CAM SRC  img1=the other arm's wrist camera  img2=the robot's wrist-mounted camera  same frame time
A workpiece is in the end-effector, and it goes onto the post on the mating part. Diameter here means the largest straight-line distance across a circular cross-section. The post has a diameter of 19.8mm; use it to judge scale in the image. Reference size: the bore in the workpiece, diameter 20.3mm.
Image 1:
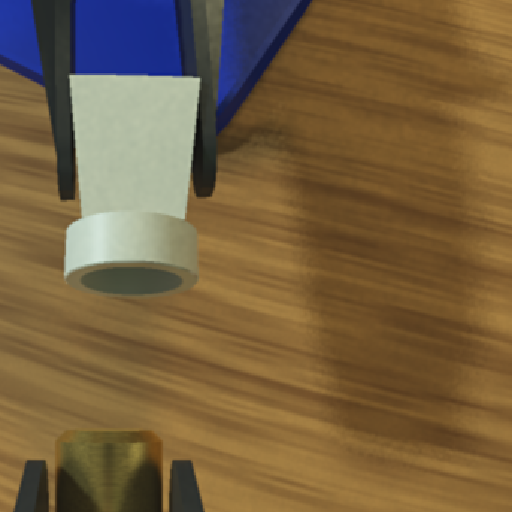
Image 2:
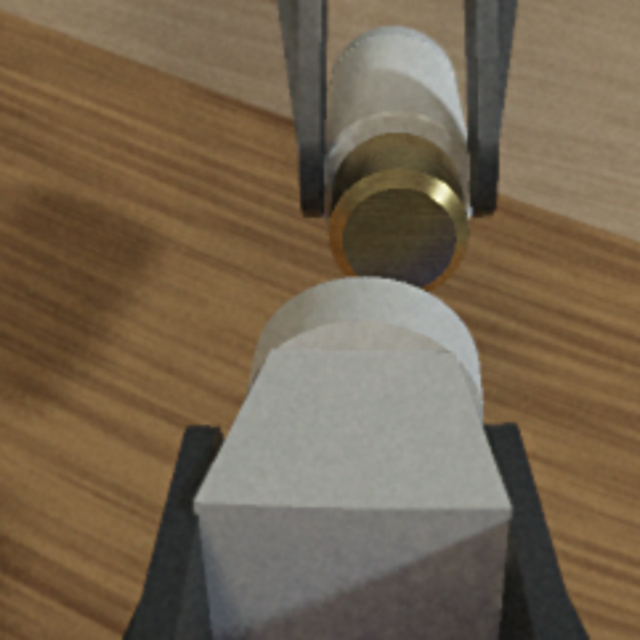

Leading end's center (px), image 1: (131, 281)
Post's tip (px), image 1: (108, 430)
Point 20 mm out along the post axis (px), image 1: (108, 323)
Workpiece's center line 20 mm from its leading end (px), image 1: (132, 188)
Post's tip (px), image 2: (399, 240)
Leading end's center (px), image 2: (366, 372)
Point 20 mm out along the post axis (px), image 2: (402, 305)
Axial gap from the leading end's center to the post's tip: 28.9 mm
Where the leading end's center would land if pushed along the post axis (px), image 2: (367, 269)
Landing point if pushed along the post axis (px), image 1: (132, 429)

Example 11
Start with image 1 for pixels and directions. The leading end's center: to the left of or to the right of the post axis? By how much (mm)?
Right, 4.3 mm

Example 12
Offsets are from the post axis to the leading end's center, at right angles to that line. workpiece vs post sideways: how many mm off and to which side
4.3 mm, right

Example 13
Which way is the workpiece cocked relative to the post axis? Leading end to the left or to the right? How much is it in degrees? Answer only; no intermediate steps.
Left, 1 degree

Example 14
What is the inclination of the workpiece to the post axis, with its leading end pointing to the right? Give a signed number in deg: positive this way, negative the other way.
-1

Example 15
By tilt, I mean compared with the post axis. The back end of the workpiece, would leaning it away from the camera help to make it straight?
No

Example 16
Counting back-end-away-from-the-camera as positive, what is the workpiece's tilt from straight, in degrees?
4 degrees

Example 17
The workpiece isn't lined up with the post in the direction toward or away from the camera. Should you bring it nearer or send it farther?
Nearer

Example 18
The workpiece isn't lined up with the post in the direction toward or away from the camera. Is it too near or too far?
Too far
